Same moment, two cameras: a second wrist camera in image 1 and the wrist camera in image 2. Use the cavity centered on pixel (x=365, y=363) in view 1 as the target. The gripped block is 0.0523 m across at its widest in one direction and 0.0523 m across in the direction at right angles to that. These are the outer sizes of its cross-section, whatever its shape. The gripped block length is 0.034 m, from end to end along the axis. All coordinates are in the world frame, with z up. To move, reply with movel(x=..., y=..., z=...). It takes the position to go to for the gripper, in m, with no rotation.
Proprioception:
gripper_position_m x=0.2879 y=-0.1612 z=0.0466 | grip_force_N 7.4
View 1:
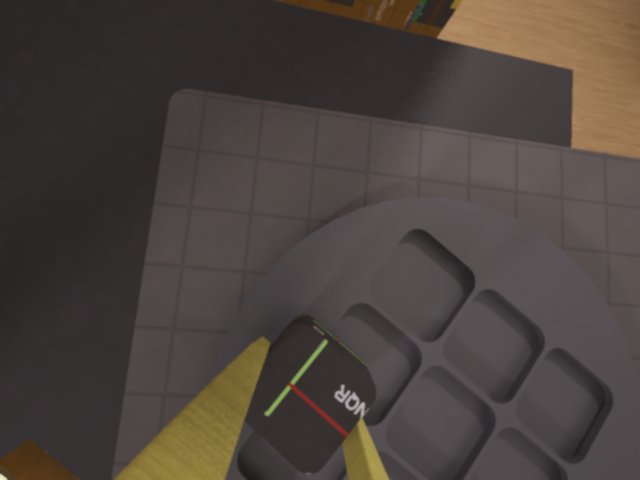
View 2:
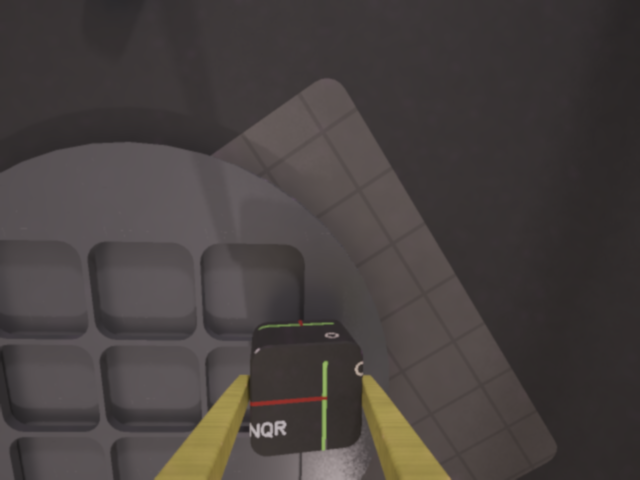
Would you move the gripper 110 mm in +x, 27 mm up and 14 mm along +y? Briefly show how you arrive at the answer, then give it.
Now at x=0.2879 y=-0.1612 z=0.0466
Move by x=0.1100 y=0.0140 z=0.0270
x: 0.2879 + 0.1100 = 0.3979
y: -0.1612 + 0.0140 = -0.1472
z: 0.0466 + 0.0270 = 0.0736
Answer: movel(x=0.3979, y=-0.1472, z=0.0736)
